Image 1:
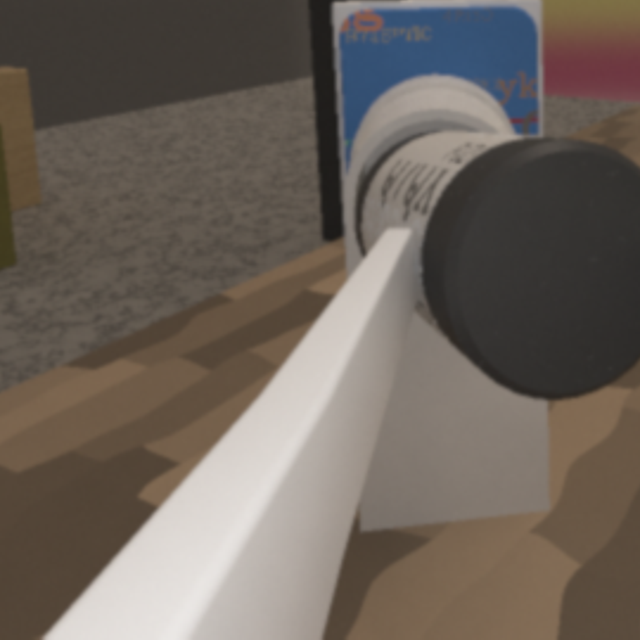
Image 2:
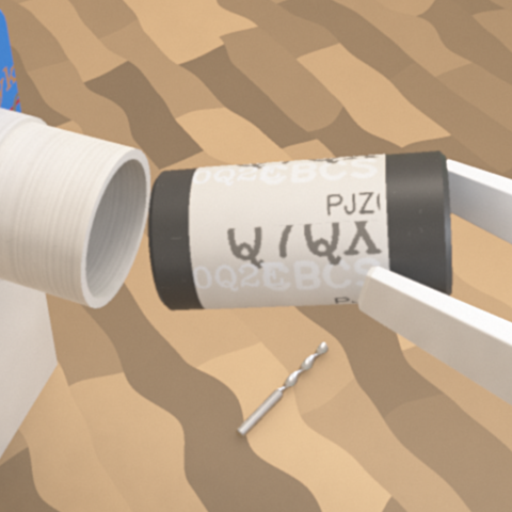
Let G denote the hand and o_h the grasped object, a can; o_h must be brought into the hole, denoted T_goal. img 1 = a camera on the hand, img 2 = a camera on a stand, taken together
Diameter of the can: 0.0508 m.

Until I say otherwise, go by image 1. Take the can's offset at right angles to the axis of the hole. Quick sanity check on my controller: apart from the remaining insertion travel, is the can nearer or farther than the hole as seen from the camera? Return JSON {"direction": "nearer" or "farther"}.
{"direction": "nearer"}

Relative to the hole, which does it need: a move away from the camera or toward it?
away

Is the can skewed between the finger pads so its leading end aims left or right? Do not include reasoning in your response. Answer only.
Left

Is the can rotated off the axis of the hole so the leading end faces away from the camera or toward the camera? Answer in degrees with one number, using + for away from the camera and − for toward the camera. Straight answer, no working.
11

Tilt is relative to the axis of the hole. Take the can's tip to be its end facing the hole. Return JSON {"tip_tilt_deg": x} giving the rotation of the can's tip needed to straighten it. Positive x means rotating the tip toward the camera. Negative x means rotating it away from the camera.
{"tip_tilt_deg": 11}
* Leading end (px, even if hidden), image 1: [436, 213]
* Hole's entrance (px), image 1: [437, 198]
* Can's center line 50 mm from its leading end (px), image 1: [490, 235]
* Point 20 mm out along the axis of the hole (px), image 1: [437, 218]
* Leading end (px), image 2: [164, 241]
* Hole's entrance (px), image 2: [117, 229]
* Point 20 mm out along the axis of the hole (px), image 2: [167, 243]
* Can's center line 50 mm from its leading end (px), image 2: [302, 233]
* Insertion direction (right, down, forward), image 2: [-0.92, -0.27, 0.28]
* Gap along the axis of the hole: 18.7 mm
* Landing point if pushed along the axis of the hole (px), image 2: [117, 227]
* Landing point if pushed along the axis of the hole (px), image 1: [436, 195]

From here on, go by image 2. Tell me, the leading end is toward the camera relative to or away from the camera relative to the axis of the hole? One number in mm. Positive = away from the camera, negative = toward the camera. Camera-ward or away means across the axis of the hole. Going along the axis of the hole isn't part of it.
-1.1

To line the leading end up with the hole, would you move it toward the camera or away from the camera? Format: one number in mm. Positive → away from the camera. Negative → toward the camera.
1.1

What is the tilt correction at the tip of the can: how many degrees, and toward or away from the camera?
3° away from the camera

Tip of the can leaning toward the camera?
Yes

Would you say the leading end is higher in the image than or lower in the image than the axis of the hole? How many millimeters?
Higher, 0.5 mm
